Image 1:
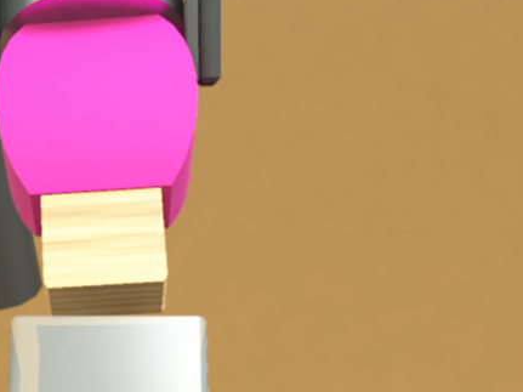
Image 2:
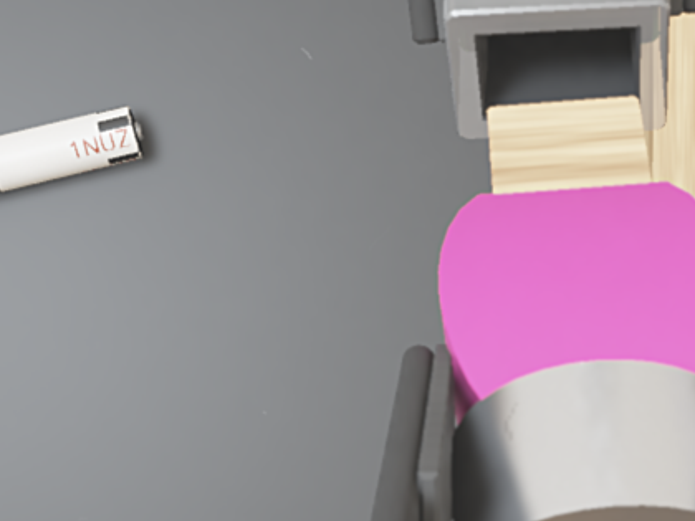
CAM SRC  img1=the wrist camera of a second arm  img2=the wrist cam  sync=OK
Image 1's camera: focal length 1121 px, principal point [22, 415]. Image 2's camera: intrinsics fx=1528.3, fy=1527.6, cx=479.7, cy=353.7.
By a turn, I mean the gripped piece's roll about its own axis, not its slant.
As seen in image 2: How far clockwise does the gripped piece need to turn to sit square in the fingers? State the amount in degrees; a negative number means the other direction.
2
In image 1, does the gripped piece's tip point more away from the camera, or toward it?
toward
